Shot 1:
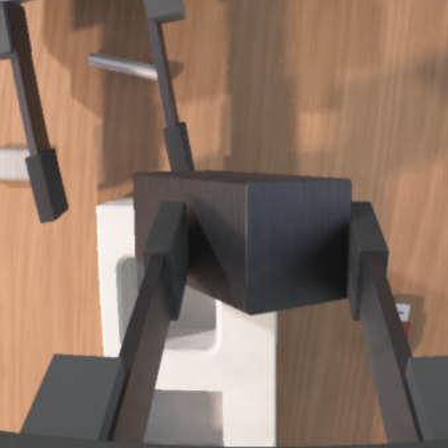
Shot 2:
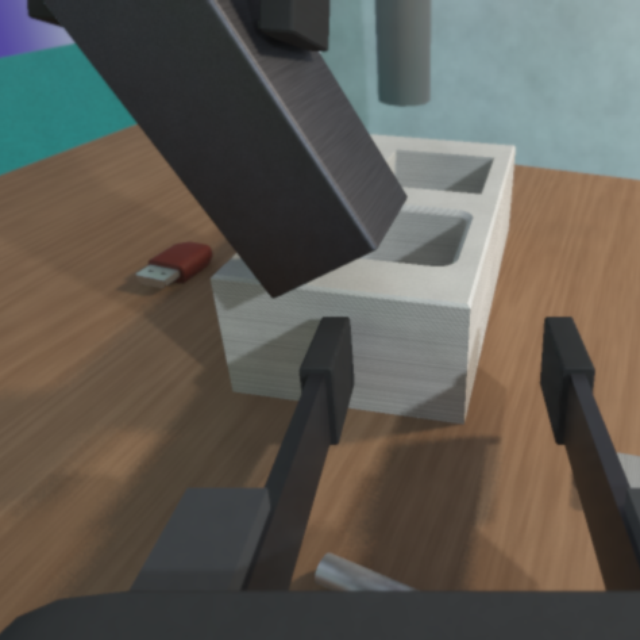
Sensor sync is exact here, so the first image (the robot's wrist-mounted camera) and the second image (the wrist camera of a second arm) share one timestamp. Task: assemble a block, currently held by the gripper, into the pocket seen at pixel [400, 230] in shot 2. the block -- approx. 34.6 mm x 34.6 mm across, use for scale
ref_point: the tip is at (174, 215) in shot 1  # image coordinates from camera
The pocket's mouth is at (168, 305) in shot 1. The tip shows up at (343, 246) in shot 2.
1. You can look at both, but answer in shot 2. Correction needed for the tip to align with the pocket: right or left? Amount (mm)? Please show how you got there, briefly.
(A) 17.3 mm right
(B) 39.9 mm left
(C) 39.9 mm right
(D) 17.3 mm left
Tip at (343, 246), pocket at (400, 230)
Gap along the axis ≈ 13.0 mm
Pushed straight in, it lands at (345, 287)
Its miss has a component of 56.0 px left
Scale that way ≈ 3.24 px/mm
Offset = 56.0 / 3.24 = 17.3 mm
=> A

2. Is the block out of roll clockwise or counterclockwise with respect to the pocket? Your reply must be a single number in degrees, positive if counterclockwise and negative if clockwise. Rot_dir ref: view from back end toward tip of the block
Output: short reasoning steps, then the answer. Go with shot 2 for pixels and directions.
Across its tip, its midline runs from (295, 269) to (394, 220)
Matched to the pocket, that would run from (295, 269) to (394, 220)
So it's rolled about 0°
=> 0

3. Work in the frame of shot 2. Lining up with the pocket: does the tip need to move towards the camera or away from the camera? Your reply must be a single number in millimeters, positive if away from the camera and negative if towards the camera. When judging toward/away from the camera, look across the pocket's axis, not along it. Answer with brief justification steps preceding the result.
Shot 2: tip at (343, 246), pocket at (400, 230)
Shot 1: tip at (174, 215), pocket at (168, 305)
Let g be the gap along the axis, d the offset away from shot 2's camera, and s the offset to the right in shot 2
s ≈ -17.3 mm
In shot 2 it looks -4.1 mm out along the axis: 0.91 g + 0.42 d + 0.02 s = -4.1
In shot 1 it looks -16.0 mm across the axis (right is positive): 0.74 d - 0.67 s = -16.0
Solving: g = 13.1 mm, d = -37.3 mm
=> 37.3

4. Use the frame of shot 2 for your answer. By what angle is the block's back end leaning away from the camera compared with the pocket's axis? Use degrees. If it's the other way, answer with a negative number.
9

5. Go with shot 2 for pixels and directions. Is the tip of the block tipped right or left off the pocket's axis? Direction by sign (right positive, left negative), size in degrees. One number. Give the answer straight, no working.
30

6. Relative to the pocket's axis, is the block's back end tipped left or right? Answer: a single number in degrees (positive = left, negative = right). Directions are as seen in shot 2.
30
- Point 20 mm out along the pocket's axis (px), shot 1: (160, 319)
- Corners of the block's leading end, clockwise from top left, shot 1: (132, 172), (213, 169), (214, 254), (134, 262)
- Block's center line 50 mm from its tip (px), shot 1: (235, 229)
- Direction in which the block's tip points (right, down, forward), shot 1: [-0.52, -0.06, 0.85]
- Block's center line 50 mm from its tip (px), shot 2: (226, 76)
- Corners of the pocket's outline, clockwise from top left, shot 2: (359, 202), (469, 212), (449, 265), (320, 251)
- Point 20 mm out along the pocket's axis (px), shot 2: (399, 173)
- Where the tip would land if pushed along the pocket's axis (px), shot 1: (179, 211)
